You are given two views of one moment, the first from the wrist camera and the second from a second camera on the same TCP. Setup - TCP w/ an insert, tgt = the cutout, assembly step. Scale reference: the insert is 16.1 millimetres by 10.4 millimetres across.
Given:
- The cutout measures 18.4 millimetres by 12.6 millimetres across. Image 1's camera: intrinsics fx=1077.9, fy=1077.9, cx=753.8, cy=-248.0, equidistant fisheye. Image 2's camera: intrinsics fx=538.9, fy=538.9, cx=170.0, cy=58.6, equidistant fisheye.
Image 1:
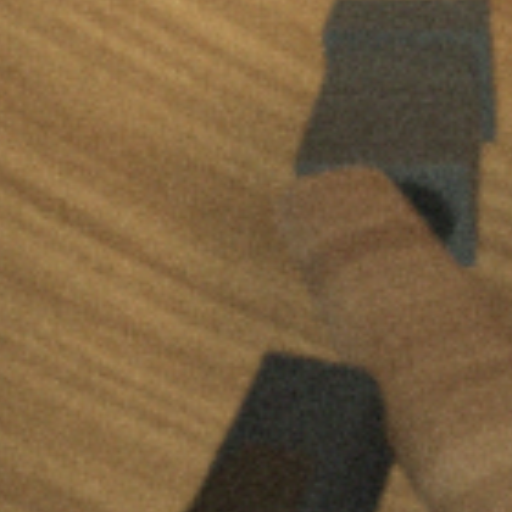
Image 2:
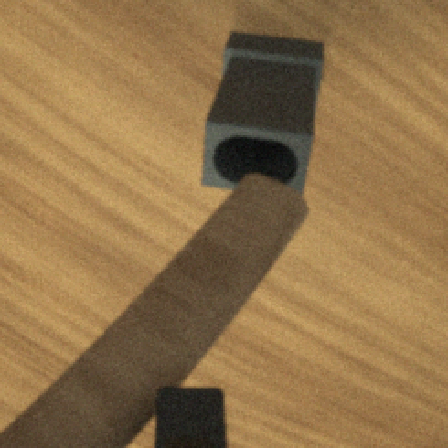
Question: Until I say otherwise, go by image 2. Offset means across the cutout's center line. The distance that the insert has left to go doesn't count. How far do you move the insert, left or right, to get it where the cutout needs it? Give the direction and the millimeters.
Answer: 5.5 mm left
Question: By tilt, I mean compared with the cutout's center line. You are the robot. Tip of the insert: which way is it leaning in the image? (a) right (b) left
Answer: a
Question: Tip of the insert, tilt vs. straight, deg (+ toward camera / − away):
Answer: 12°
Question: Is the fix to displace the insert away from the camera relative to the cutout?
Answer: No
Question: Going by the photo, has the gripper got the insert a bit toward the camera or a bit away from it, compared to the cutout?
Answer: A bit away from the camera, 4.8 mm.
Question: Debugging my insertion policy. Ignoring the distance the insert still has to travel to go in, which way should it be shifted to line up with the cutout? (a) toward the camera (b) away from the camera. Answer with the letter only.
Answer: a
